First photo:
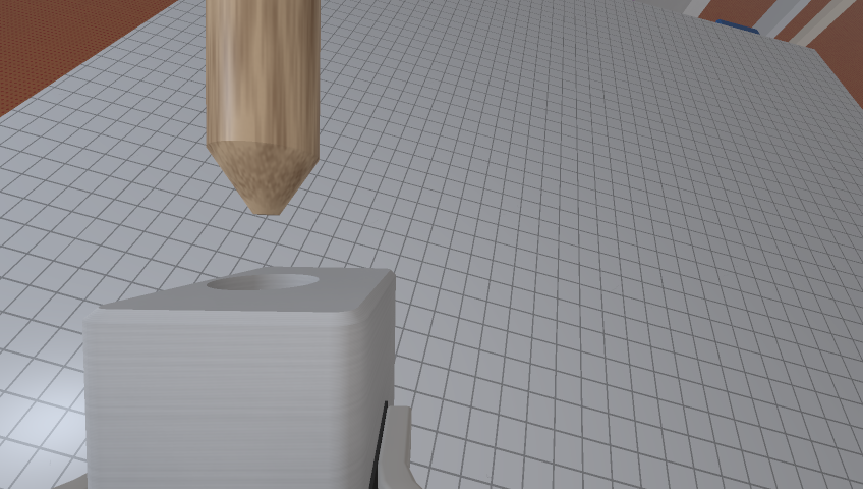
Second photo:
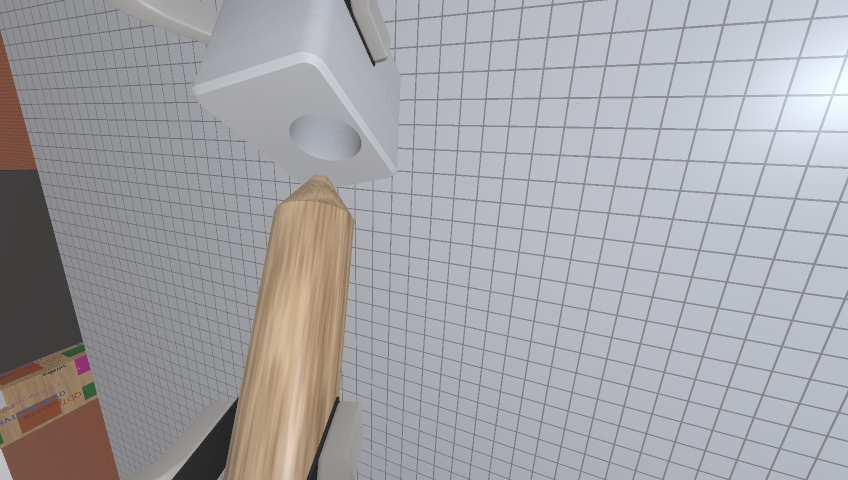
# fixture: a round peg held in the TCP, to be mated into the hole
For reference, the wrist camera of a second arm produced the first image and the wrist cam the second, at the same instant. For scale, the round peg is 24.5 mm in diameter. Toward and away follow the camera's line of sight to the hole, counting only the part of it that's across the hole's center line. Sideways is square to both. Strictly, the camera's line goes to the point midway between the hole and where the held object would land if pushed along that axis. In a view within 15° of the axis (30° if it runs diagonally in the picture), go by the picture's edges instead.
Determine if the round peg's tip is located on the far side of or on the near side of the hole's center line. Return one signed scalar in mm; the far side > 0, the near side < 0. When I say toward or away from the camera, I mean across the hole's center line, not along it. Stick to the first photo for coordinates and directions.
0.1
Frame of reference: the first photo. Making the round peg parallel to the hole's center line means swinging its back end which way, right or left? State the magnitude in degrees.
0 deg
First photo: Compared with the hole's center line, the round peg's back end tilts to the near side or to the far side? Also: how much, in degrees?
1 deg to the far side
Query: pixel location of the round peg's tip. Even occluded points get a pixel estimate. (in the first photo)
[266, 214]
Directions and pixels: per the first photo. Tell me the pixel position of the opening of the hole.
[266, 280]
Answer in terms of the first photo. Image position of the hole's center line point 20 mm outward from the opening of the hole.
[266, 200]
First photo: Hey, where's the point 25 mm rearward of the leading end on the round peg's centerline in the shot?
[266, 112]
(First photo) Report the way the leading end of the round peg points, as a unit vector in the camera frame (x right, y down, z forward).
[-0.02, 1.00, 0.04]
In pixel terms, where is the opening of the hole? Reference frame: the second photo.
[326, 139]
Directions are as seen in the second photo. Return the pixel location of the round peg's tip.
[321, 179]
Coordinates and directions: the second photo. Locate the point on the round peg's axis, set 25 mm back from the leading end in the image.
[311, 248]
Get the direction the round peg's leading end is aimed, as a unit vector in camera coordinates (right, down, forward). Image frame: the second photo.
[0.00, -0.93, 0.36]
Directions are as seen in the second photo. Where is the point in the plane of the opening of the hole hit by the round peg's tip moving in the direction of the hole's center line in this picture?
[326, 139]
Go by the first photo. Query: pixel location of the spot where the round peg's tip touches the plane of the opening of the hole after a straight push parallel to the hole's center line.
[266, 280]
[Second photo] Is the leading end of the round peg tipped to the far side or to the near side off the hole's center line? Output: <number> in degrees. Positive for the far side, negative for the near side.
-1
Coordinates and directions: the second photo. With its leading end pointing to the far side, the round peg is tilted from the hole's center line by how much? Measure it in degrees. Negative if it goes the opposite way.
-1
